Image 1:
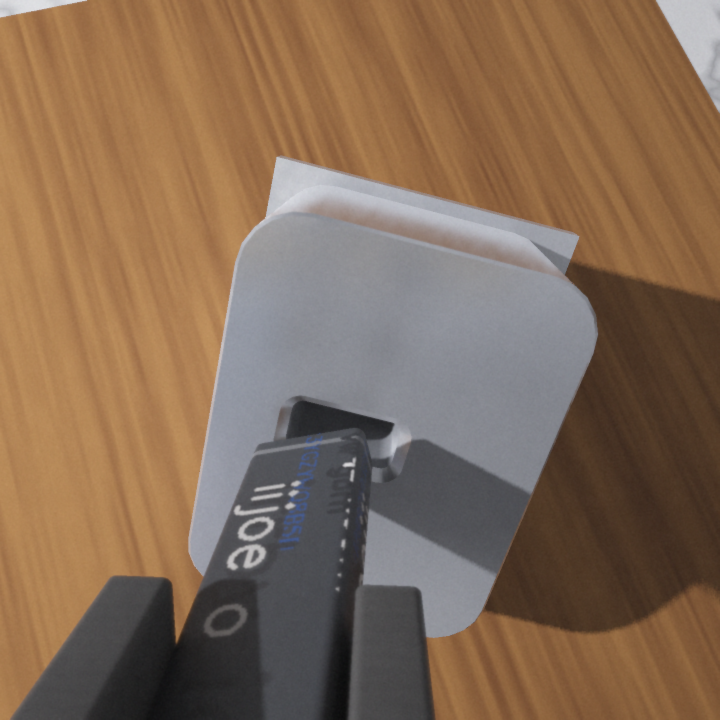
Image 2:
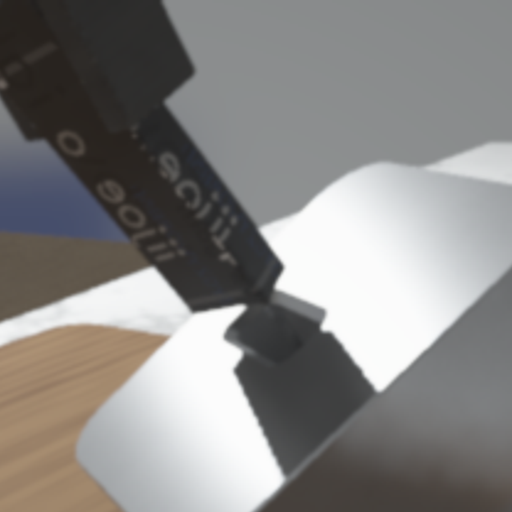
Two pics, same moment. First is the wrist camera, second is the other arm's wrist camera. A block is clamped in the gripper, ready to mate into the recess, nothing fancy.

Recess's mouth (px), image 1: (341, 440)
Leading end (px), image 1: (314, 457)
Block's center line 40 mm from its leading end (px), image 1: (268, 646)
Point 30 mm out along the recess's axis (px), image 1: (323, 545)
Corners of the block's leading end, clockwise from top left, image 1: (253, 444), (363, 425), (374, 470), (267, 486)
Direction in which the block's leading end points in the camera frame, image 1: [0.06, -0.41, 0.91]
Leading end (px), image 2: (238, 291)
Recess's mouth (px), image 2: (272, 325)
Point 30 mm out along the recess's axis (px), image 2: (178, 196)
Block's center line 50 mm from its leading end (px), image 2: (57, 64)
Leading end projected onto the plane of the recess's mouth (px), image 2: (260, 321)
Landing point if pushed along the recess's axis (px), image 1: (319, 436)

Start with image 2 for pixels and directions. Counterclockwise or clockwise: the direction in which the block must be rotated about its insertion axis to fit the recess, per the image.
clockwise

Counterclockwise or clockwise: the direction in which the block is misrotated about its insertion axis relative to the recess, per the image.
counterclockwise

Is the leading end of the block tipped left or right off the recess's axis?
Right

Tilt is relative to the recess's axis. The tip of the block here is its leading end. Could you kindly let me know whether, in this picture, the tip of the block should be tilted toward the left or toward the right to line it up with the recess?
The tip should be tilted toward the left.

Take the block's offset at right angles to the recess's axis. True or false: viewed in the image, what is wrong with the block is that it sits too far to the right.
False

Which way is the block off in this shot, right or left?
It's off to the left.

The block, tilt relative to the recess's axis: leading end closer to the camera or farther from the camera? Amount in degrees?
Farther, 1°

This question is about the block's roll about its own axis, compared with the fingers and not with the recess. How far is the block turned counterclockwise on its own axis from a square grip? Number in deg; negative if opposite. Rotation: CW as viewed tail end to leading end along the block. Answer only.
14

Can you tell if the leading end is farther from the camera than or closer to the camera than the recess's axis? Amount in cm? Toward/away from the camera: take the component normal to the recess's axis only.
Farther, 0.41 cm

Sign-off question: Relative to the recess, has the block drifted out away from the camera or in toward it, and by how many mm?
Out away from the camera, 4.1 mm

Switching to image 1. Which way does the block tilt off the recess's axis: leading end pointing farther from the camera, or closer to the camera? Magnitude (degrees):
Closer, 2°
